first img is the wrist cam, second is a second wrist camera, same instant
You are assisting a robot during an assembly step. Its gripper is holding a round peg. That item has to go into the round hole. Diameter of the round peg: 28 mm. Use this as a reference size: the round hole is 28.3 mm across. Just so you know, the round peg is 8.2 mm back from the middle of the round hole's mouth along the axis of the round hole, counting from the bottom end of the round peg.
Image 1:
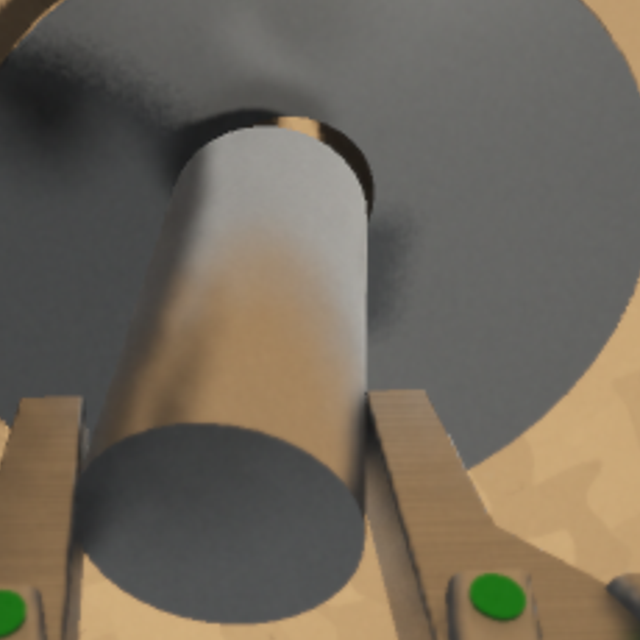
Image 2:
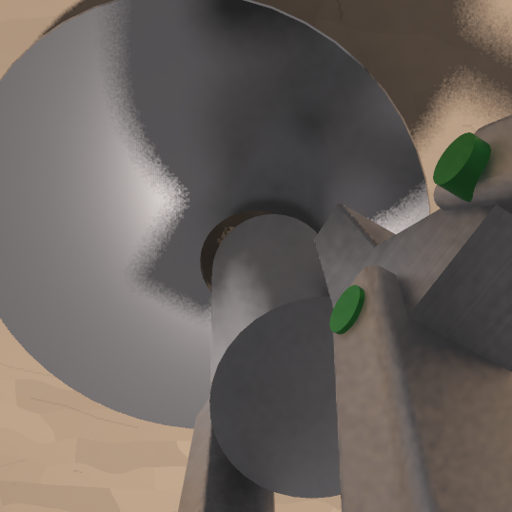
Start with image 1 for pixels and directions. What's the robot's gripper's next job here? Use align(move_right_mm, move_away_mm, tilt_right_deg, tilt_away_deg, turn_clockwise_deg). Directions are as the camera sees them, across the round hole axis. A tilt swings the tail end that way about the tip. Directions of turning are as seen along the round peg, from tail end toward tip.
align(2.5, 3.4, 11, 4, 0)
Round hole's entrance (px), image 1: (281, 204)
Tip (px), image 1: (267, 218)
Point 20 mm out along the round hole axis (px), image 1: (302, 278)
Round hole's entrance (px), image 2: (256, 264)
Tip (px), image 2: (272, 273)
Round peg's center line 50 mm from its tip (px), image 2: (308, 367)
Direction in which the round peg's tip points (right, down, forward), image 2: [-0.07, -0.24, 0.97]
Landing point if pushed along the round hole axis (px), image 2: (272, 258)
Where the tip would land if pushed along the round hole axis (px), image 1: (260, 189)

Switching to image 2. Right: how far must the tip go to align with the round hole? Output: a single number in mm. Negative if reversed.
-4

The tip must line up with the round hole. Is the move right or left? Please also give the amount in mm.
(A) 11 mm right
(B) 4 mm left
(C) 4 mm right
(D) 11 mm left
B
